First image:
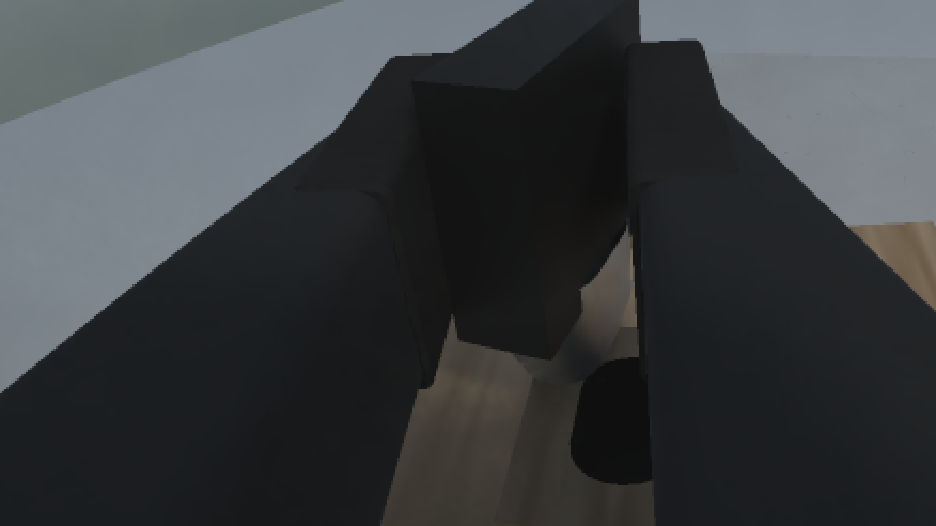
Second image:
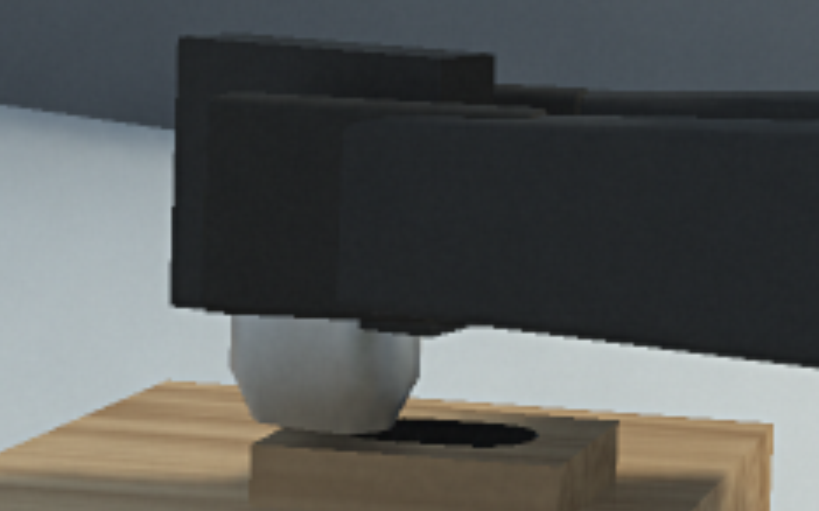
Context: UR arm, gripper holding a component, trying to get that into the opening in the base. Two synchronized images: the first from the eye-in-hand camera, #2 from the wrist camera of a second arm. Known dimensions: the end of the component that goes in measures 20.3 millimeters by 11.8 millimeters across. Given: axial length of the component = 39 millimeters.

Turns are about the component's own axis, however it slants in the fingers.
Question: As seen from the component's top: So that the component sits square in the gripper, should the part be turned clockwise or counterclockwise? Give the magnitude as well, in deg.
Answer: 20° counterclockwise

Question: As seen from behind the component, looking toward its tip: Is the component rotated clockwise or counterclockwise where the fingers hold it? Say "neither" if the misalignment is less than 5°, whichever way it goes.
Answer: Clockwise
